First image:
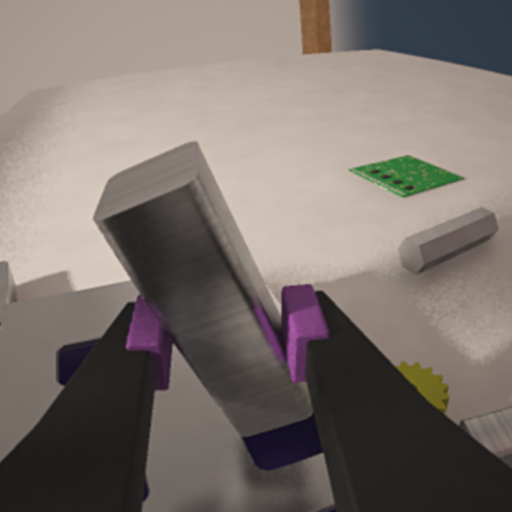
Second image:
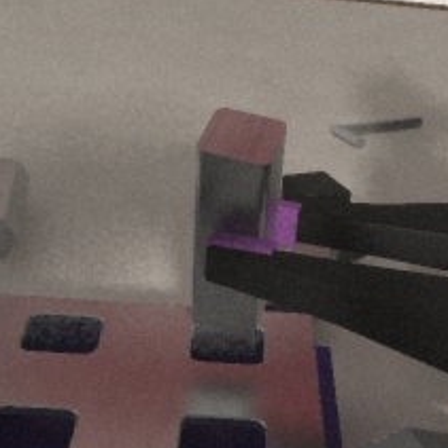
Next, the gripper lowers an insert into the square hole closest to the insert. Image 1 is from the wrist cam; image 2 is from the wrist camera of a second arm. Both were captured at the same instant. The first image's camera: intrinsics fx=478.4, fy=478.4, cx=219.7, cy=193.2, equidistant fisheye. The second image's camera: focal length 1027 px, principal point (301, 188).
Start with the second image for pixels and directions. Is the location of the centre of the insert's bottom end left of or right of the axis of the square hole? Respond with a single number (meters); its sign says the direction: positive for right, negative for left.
-0.0002
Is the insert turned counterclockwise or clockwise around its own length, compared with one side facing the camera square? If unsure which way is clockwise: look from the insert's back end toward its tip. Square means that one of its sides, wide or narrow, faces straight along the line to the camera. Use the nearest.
Clockwise
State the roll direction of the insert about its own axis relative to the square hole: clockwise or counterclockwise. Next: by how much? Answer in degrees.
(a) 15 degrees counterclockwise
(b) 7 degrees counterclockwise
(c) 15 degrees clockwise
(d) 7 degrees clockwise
c
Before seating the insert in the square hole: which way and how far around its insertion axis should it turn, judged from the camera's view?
counterclockwise 15°
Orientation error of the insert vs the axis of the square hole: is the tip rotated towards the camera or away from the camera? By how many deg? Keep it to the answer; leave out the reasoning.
Away, 19 degrees
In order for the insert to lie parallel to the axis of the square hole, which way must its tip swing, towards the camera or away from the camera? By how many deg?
Towards, 19 degrees
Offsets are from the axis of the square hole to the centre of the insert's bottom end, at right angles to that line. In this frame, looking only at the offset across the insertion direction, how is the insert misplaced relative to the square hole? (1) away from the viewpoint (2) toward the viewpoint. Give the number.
2
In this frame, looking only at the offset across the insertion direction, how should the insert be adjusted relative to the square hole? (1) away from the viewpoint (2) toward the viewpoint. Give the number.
1
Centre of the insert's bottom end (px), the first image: (271, 397)
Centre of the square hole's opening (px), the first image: (284, 429)
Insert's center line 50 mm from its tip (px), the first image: (181, 239)
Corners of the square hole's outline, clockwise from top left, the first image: (232, 413), (305, 391), (340, 445), (258, 473)
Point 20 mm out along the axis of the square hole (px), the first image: (283, 377)
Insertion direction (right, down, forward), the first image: [0.09, 0.92, 0.37]
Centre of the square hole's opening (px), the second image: (227, 342)
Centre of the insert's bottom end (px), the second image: (230, 306)
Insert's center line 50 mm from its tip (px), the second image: (239, 176)
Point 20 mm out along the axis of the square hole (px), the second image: (232, 283)
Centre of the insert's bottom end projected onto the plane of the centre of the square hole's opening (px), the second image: (226, 348)
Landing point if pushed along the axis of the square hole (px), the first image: (272, 432)
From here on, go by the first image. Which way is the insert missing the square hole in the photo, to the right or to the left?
It's missing it to the left.
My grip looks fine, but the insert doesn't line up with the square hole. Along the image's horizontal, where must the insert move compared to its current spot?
To the right of it.
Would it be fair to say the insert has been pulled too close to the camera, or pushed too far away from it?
pulled
